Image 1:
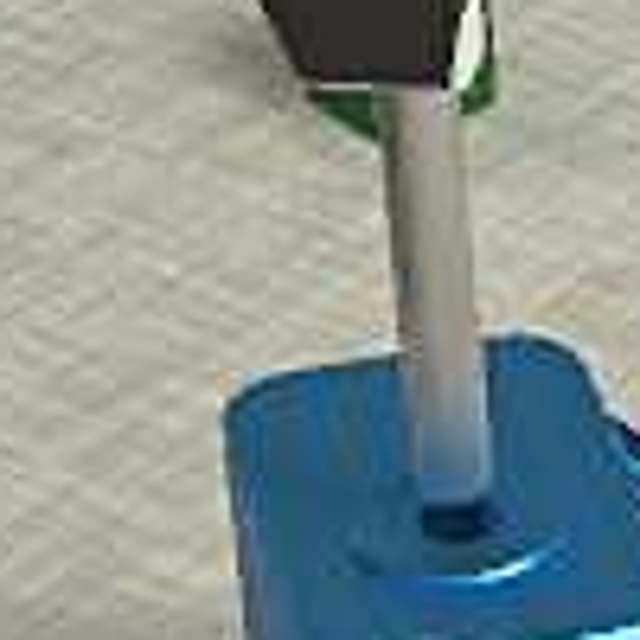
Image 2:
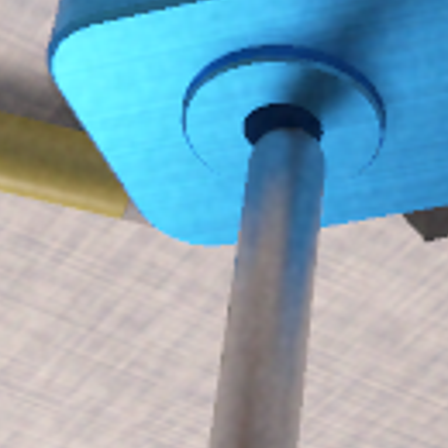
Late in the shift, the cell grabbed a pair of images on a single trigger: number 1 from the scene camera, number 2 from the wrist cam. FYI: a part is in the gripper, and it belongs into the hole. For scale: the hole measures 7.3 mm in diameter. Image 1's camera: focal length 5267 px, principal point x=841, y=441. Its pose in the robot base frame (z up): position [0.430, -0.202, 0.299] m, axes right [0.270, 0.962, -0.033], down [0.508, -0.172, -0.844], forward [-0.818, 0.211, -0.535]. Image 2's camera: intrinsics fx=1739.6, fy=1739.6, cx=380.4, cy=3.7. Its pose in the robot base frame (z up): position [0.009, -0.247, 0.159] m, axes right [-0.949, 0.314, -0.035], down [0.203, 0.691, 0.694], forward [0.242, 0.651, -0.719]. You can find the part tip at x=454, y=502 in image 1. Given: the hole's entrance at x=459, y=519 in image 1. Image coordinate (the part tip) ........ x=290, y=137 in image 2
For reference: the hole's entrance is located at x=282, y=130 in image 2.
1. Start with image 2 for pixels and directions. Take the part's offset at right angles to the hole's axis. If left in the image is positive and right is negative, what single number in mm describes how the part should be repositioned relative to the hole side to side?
+1 mm
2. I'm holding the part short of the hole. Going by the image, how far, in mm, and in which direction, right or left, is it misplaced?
1 mm, right
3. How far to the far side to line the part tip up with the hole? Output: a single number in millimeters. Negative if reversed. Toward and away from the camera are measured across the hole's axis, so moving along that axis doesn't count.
1
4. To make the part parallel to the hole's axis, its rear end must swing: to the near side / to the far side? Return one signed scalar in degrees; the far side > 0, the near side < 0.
0
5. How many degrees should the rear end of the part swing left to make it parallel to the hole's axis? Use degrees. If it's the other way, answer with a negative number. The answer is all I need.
-1
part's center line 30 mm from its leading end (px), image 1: x=426, y=199
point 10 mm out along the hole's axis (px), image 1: x=451, y=420
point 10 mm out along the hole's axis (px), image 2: x=274, y=216
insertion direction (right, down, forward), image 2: [0.03, -0.69, 0.72]
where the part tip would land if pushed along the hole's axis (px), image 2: x=291, y=127
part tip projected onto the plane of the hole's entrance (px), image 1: x=455, y=514
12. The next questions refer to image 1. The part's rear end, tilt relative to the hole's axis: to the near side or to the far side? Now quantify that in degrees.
near side, 1 deg
